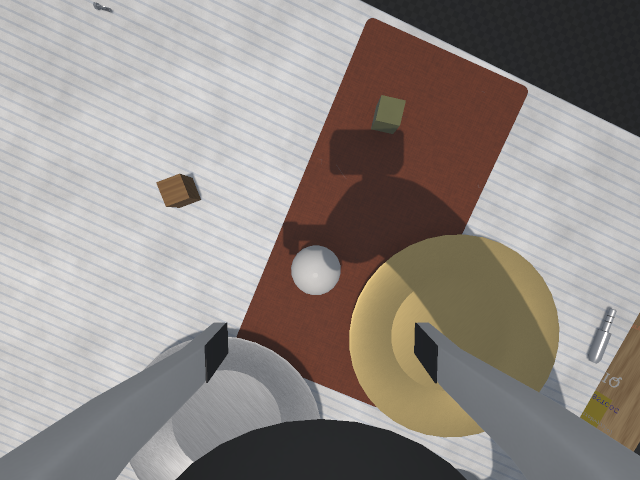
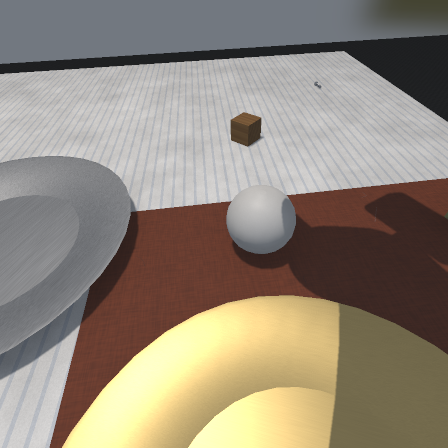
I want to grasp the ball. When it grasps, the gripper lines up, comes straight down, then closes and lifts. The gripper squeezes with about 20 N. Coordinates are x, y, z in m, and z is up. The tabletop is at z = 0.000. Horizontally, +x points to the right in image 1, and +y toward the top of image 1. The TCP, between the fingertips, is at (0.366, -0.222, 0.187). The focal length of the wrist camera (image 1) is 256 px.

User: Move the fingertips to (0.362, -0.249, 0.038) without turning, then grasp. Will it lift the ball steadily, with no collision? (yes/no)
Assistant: no

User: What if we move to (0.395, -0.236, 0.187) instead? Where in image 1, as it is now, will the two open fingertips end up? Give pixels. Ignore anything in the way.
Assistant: (283, 362) and (468, 362)

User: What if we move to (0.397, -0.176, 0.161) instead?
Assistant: (290, 248) and (451, 248)
